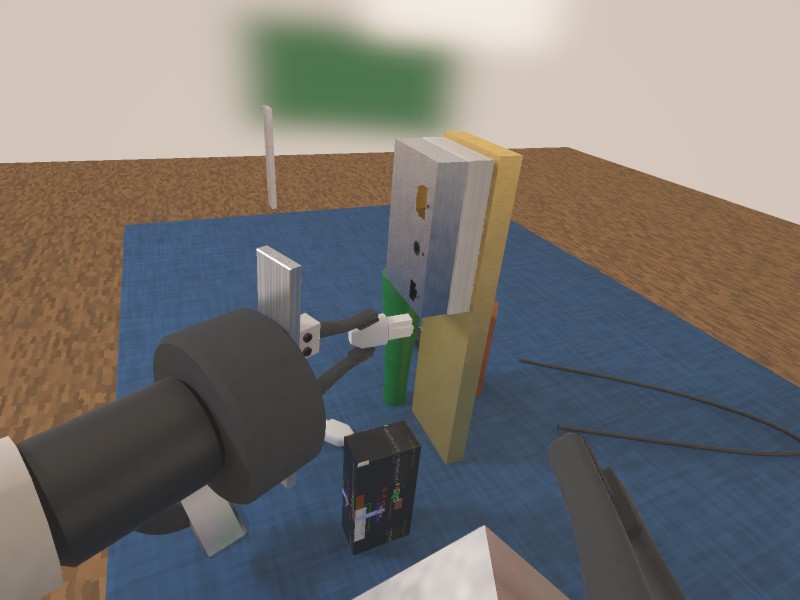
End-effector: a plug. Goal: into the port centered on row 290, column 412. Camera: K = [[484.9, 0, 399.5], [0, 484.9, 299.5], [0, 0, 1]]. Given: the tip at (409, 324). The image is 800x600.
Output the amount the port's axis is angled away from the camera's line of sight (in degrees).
66°
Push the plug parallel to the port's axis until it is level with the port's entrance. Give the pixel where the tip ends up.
(420, 322)
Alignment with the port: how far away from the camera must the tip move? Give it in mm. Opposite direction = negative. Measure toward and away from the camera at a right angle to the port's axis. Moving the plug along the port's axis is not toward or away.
4.4
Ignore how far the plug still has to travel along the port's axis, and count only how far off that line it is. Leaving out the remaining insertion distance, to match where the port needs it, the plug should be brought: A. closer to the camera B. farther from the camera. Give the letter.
B
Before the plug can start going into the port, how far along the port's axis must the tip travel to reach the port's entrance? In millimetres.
7.0 mm
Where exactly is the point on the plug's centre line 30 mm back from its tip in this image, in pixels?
(360, 333)
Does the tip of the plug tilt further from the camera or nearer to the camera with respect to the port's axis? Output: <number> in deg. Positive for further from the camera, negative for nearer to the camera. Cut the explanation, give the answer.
-3
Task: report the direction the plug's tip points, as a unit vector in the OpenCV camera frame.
[0.94, -0.14, 0.33]
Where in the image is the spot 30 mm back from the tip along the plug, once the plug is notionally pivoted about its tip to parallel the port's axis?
(361, 333)
